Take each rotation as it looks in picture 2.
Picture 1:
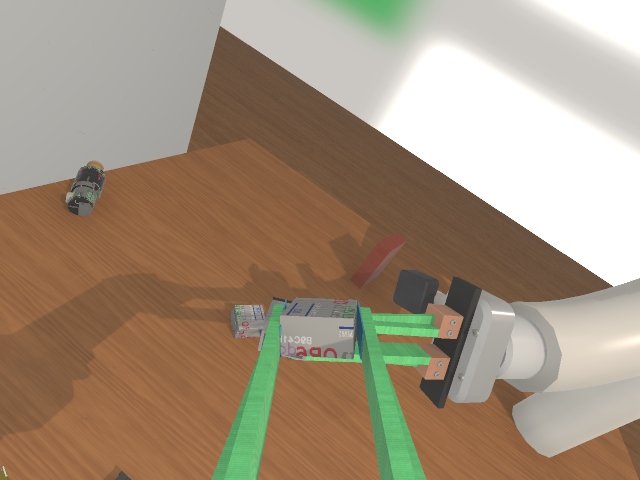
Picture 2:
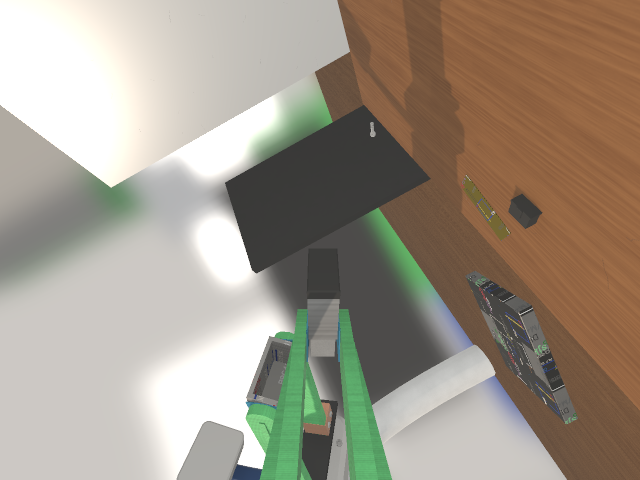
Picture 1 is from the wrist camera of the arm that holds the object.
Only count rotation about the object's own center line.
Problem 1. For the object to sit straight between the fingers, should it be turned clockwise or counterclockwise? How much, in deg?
2 degrees counterclockwise
